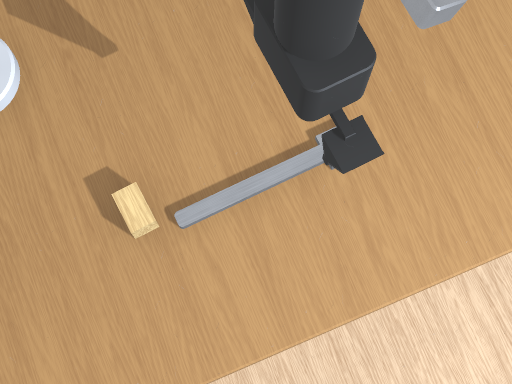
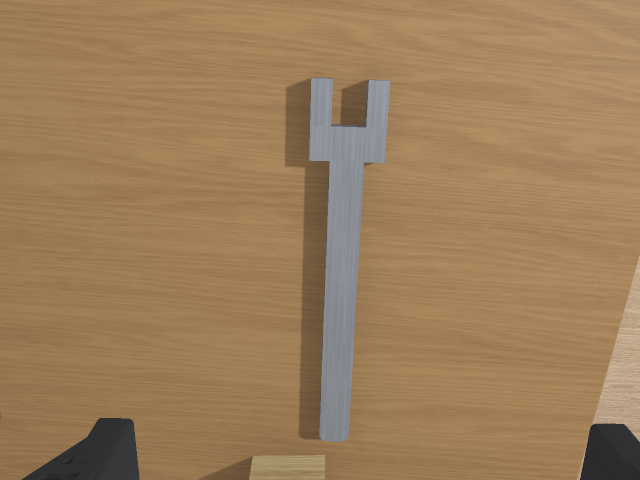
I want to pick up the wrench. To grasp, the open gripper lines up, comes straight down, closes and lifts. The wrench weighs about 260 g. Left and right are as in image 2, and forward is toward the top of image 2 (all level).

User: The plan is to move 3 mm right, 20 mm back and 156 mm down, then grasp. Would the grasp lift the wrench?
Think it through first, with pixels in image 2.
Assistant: Open fingertips: (249, 269) and (437, 272)
Their height above the table: 13 mm
Way in: clear.
Between the pads: nothing. They close 3 mm short of it.
Answer: No

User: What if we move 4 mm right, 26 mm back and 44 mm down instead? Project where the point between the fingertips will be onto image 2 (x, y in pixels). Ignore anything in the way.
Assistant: (361, 425)

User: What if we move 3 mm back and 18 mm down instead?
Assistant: (355, 410)

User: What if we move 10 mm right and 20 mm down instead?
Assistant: (395, 395)

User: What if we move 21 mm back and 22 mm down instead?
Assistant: (352, 464)

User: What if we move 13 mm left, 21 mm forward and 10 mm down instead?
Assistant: (298, 339)

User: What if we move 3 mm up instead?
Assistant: (362, 463)
